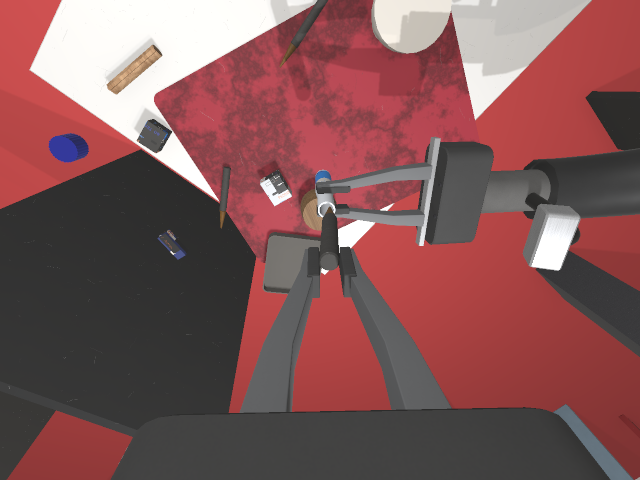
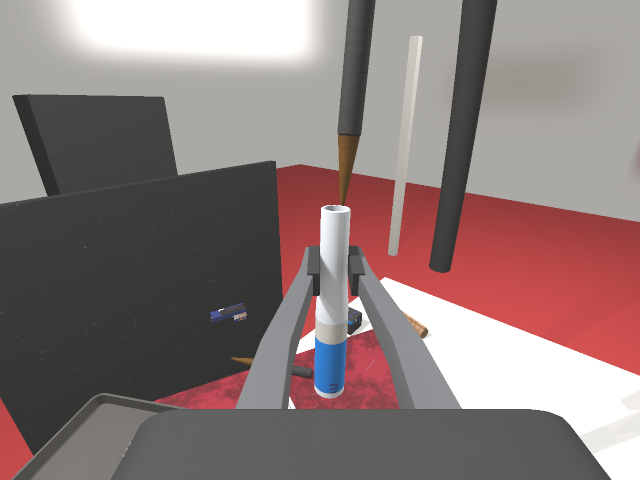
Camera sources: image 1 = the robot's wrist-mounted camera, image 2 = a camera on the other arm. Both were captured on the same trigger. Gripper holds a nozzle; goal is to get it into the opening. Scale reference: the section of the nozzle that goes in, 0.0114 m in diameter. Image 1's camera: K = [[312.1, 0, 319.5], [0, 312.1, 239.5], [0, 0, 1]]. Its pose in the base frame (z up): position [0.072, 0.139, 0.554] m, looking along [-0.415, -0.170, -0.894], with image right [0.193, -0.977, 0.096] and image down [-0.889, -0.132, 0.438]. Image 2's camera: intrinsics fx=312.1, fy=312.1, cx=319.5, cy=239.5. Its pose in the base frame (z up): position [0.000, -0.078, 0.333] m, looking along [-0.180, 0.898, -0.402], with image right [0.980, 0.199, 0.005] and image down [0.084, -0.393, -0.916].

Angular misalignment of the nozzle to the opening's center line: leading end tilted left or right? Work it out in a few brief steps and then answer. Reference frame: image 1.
Leading end at [329, 207]
50 mm back along its center line: [329, 225]
If it were straight, that would be at [332, 228]
The difference has a component of 2.7 px left
At about 1.28 px/mm, that's 2.7 / 1.28 = 2.1 mm
Its rear end leans asin(2.1 / 50) = 2° that way, so its leading end points right
=> right
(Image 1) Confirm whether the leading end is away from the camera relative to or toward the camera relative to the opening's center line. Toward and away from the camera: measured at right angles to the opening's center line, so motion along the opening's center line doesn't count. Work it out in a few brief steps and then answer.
Image 1: leading end at [329, 207], opening at [326, 210]
Image 2: leading end at [342, 205], opening at [335, 208]
Let g be the gap along the axis, d the offset away from image 1's camera, and s the offset to the right in image 1
s ≈ 3.3 mm
In image 1 it looks -1.9 mm out along the axis: 0.34 g + 0.94 d - 0.02 s = -1.9
In image 2 it looks 1.7 mm out along the axis: 0.97 g - 0.04 d - 0.23 s = 1.7
Solving: g = 2.4 mm, d = -2.8 mm
=> toward
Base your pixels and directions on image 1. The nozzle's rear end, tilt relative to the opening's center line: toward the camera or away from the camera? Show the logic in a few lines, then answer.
Leading end at [329, 207]
50 mm back along its center line: [329, 225]
If it were straight, that would be at [332, 228]
The difference has a component of 3.6 px toward the camera
At about 1.17 px/mm, that's 3.6 / 1.17 = 3.1 mm
Its rear end leans asin(3.1 / 50) = 4° that way, so its leading end points away from the camera
=> toward
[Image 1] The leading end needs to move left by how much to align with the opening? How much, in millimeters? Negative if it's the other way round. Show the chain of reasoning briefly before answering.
Leading end at [329, 207], opening at [326, 210]
Gap along the axis ≈ 2.4 mm
Pushed straight in, it lands at [329, 206]
Its miss has a component of 3.5 px right
Scale that way ≈ 1.06 px/mm
Offset = 3.5 / 1.06 = 3.3 mm
=> 3.3
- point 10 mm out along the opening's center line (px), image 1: [327, 213]
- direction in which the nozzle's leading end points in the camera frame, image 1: [0.03, -0.37, 0.93]
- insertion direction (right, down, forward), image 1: [-0.02, -0.43, 0.90]
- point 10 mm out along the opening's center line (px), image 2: [336, 190]
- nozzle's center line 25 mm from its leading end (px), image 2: [346, 158]
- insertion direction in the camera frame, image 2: [-0.02, 0.94, 0.33]
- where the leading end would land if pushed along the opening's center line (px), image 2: [342, 209]
